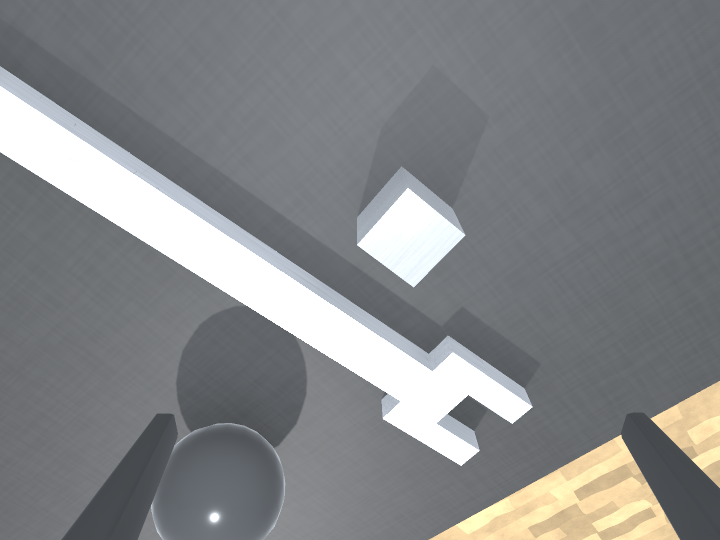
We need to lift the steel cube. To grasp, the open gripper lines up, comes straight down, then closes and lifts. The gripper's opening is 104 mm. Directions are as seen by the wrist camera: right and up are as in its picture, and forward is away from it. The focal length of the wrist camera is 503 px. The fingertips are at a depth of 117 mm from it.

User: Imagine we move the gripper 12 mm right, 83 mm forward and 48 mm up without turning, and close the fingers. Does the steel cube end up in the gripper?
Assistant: Yes
